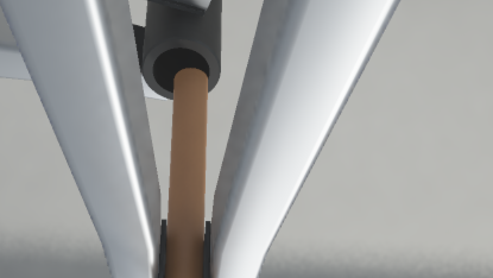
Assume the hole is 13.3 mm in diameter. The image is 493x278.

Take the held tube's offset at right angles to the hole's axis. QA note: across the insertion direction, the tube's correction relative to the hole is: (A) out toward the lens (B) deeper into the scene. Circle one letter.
A
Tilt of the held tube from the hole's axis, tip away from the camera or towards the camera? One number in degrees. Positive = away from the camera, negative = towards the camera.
-5
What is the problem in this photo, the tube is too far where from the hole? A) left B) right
B
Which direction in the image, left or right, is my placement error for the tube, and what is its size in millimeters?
Right, 2.4 mm
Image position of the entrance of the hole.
[181, 71]
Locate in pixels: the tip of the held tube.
[191, 80]
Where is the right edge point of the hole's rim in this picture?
[209, 73]
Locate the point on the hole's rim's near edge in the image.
[182, 47]
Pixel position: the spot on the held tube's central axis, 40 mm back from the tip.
[185, 230]
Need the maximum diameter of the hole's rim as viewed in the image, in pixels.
57 px
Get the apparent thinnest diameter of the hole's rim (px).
46 px
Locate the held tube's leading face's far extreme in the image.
[190, 92]
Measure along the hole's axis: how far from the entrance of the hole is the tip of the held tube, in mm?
0.7 mm
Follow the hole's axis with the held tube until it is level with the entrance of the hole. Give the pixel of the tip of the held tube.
[191, 78]
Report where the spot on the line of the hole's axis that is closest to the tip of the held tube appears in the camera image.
[181, 73]
